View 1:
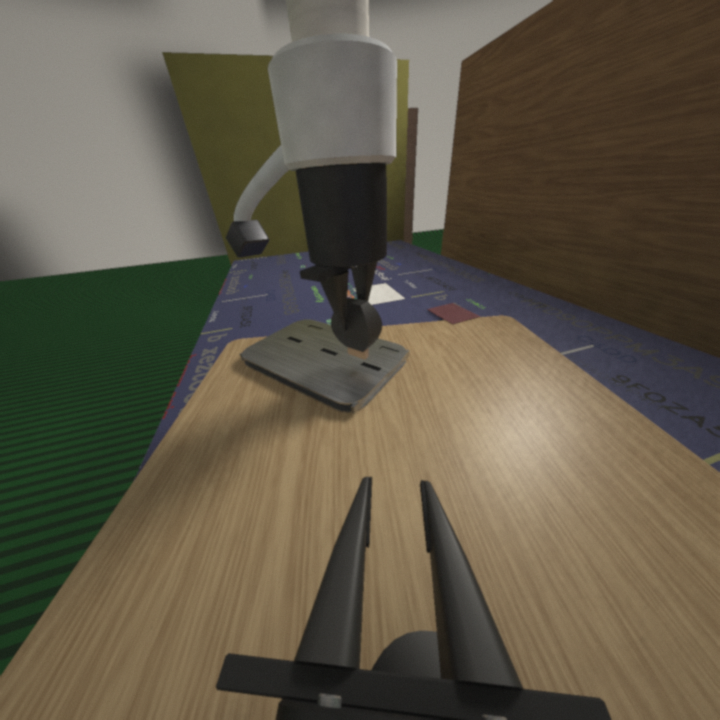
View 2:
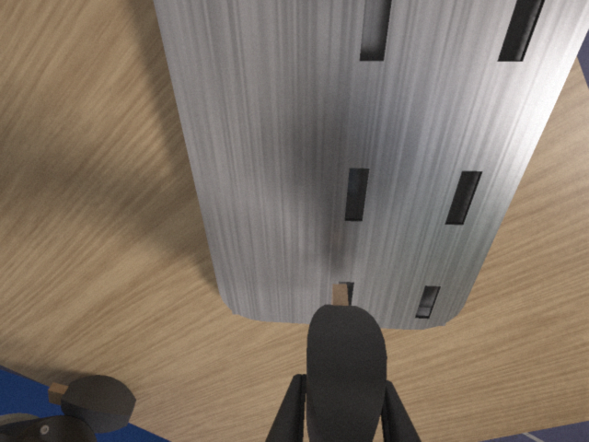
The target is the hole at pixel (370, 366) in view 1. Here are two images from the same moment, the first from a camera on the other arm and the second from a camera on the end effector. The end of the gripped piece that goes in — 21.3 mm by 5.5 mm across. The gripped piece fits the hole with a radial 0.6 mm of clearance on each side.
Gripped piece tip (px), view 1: (358, 355)
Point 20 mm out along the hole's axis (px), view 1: (370, 349)
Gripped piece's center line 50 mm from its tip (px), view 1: (355, 308)
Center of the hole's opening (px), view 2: (344, 298)
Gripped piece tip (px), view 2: (338, 300)
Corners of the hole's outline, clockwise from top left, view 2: (338, 281), (354, 282), (350, 314), (335, 313)
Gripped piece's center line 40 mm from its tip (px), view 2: (342, 402)
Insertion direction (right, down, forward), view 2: [0.08, -0.61, 0.79]
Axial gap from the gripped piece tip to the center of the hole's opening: 11 mm
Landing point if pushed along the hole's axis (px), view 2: (337, 279)
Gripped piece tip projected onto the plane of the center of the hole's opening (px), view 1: (358, 364)

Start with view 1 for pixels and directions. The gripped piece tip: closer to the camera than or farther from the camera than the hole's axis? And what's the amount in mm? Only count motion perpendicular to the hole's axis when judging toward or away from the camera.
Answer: Farther, 4 mm

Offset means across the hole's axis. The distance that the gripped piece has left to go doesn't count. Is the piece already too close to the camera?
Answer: No

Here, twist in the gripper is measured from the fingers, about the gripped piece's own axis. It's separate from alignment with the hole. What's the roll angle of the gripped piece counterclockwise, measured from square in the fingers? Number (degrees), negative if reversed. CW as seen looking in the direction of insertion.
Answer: 0

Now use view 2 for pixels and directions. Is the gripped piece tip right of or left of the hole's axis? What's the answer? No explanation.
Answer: Left

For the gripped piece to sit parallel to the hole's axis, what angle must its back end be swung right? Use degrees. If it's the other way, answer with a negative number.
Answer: -1
